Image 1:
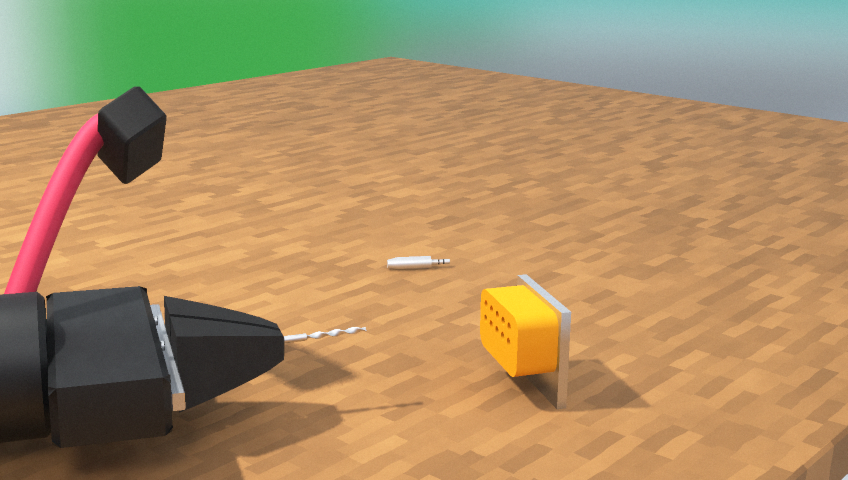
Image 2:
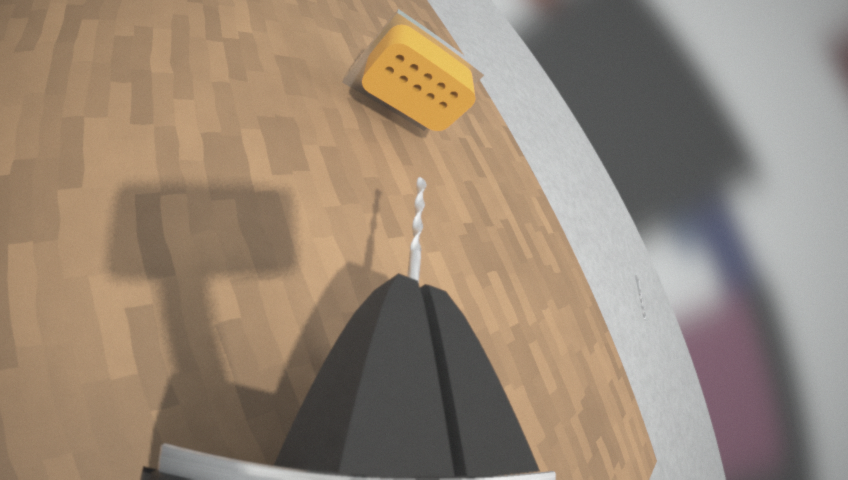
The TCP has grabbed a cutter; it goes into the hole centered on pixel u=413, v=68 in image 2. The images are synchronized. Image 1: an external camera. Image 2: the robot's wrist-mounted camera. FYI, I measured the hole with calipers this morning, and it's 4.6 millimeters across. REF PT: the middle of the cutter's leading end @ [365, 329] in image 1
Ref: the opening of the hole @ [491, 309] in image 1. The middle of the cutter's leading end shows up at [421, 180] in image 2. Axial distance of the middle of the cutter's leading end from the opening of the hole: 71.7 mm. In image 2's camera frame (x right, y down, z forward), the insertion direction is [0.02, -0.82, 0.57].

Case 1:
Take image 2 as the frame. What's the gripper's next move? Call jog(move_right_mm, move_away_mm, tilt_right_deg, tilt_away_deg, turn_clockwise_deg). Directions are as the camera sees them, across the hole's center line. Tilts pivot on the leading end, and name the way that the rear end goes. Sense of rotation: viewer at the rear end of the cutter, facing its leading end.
jog(-5.6, -4.5, 2, -1, 0)
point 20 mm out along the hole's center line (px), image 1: [456, 313]
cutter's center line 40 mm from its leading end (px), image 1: [288, 339]
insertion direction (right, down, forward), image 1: [0.95, -0.08, 0.29]
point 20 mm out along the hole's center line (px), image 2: [412, 90]
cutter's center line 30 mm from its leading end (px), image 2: [415, 250]
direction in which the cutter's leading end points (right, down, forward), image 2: [0.07, -0.83, 0.55]
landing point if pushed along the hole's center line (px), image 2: [424, 76]
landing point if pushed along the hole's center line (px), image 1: [496, 315]
